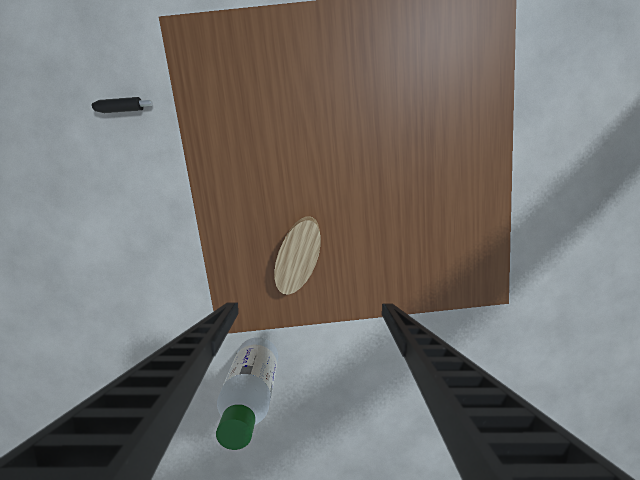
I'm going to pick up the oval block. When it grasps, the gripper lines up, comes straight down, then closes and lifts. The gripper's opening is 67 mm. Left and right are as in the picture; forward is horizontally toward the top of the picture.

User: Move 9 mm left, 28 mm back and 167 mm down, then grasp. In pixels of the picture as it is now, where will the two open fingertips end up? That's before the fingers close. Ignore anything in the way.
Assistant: (269, 265) and (335, 266)

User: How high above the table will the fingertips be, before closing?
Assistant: 12 mm

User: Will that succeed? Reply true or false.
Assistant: true

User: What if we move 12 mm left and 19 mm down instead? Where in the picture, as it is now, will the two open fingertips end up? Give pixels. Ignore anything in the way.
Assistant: (223, 292) and (350, 294)

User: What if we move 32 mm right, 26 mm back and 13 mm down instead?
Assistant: (307, 343) and (433, 344)

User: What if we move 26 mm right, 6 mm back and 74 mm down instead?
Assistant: (300, 272) and (394, 273)

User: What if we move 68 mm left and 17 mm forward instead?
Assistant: (83, 274) and (233, 275)
